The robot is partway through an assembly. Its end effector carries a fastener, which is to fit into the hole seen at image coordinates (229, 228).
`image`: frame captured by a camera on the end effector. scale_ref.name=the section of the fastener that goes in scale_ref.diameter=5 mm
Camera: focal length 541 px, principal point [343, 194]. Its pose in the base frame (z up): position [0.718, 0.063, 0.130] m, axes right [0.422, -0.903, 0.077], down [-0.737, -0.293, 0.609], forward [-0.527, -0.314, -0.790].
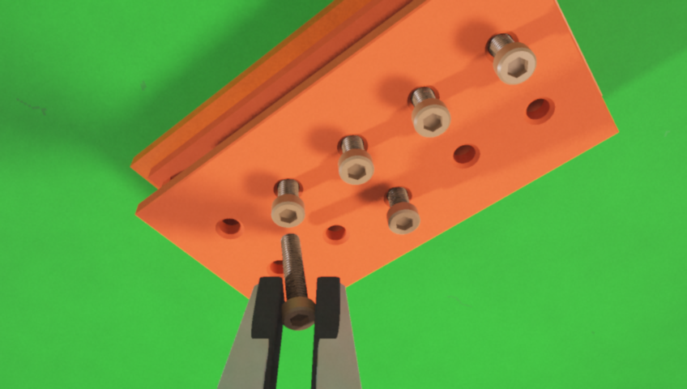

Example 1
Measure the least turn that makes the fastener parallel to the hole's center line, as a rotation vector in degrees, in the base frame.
[-4, -2, 0]

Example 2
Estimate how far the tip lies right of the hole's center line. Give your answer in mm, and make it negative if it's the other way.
+15.2

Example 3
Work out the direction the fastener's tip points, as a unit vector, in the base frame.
[-0.03, 0.08, -1.00]

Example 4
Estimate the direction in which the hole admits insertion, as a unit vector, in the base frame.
[0.00, 0.00, -1.00]

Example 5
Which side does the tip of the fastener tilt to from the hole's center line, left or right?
Left

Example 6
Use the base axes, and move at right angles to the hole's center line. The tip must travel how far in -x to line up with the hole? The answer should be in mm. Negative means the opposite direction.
+5.2
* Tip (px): [290, 239]
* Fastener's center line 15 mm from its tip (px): [295, 283]
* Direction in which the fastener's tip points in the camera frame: [-0.16, -0.61, 0.78]
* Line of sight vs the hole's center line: 41°
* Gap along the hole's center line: 3.8 mm
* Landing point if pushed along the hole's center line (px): [290, 229]
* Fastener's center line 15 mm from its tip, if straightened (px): [290, 283]
